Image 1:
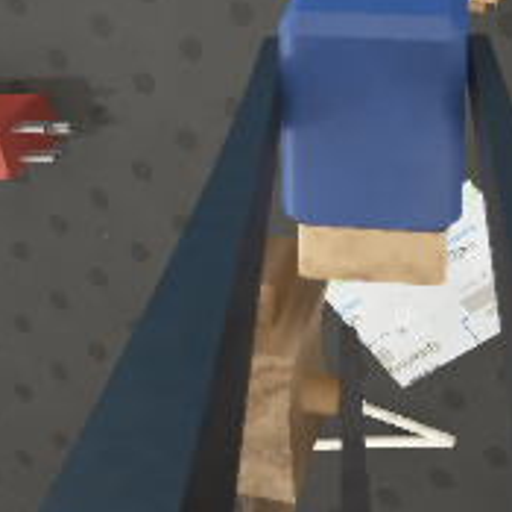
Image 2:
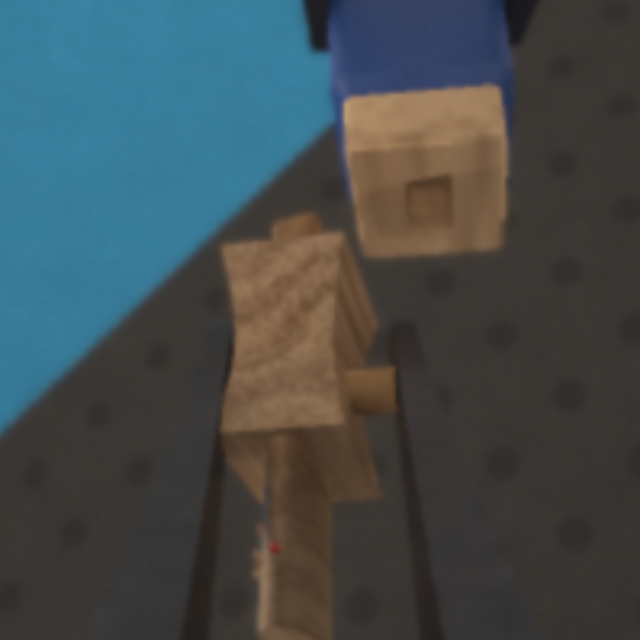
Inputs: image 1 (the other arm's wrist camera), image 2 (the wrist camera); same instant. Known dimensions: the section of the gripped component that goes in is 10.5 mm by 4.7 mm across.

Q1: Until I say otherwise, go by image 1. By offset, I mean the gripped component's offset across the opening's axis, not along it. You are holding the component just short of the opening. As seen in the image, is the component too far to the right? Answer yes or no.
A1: No

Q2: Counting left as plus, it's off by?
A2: 13.3 mm

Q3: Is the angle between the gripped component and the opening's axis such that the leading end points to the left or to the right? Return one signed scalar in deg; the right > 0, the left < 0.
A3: 1

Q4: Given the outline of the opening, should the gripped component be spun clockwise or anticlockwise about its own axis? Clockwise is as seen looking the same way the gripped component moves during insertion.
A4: Clockwise

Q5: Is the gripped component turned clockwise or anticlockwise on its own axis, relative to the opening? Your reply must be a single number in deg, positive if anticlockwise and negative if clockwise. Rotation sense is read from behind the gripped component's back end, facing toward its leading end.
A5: 6
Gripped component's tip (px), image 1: (268, 257)
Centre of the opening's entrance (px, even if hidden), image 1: (380, 225)
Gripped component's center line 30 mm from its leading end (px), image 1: (269, 468)
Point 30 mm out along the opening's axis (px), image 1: (379, 436)
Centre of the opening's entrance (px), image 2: (429, 204)
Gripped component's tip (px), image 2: (304, 240)
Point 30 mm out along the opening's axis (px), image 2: (451, 478)
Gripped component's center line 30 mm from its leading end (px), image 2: (298, 525)
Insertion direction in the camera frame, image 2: [-0.01, -0.83, 0.56]
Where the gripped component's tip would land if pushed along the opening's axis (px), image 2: (304, 206)
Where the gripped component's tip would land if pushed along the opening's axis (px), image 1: (267, 225)
